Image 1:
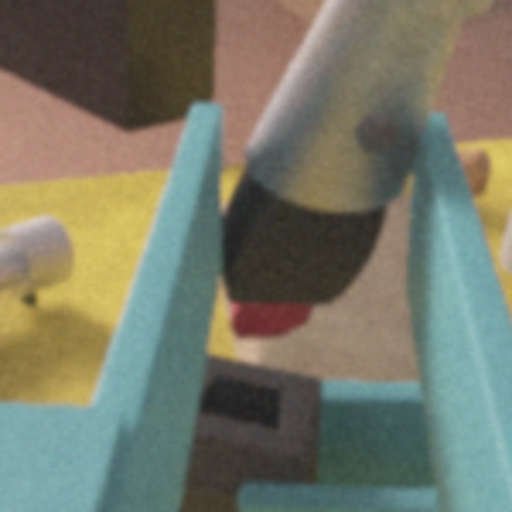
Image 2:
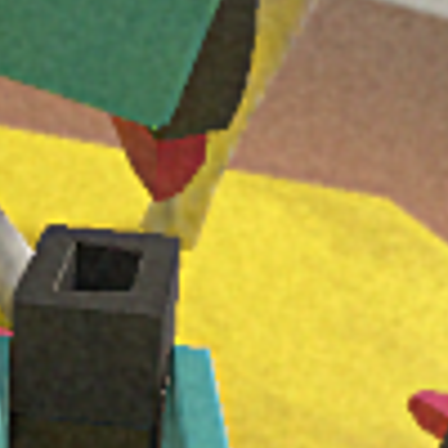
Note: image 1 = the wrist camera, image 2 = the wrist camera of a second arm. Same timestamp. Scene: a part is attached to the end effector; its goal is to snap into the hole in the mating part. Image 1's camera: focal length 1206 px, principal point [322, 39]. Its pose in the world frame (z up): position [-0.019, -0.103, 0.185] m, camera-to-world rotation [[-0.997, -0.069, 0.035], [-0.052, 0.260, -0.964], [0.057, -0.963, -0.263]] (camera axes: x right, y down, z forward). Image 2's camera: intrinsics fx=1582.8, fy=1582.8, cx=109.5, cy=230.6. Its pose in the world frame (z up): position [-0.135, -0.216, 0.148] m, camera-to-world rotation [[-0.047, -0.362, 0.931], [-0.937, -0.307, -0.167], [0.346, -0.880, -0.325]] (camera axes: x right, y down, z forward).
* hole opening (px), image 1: [242, 400]
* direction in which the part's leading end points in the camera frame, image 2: [-0.02, 0.79, 0.61]
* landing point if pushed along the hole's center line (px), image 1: [254, 375]
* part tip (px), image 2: [157, 182]
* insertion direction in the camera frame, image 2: [-0.05, 0.93, 0.36]
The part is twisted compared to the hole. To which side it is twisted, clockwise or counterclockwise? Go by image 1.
Counterclockwise
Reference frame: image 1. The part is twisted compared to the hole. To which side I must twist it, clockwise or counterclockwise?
Clockwise
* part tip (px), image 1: [254, 330]
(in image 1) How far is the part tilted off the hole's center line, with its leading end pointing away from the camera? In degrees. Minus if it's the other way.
4.3
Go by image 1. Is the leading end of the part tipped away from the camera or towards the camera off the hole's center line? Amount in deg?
4.3° away
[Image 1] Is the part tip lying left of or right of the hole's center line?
right
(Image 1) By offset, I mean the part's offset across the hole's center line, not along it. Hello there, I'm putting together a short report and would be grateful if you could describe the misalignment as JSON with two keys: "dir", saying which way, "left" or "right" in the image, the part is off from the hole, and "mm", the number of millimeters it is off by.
{"dir": "right", "mm": 1.5}
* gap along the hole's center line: 8.3 mm
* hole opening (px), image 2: [101, 266]
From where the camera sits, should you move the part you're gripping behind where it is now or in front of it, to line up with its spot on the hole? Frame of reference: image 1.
In front
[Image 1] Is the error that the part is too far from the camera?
Yes
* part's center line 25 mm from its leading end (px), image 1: [315, 194]
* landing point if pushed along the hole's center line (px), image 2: [151, 272]
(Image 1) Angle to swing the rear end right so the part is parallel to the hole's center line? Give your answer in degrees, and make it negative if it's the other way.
-15.7
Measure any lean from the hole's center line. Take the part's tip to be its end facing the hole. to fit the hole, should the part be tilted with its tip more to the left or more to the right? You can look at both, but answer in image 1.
right
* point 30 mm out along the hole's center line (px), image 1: [242, 223]
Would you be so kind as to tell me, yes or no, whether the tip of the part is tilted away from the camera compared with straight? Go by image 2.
Yes
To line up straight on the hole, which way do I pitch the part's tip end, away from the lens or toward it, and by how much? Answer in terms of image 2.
Toward the lens, 16.3°
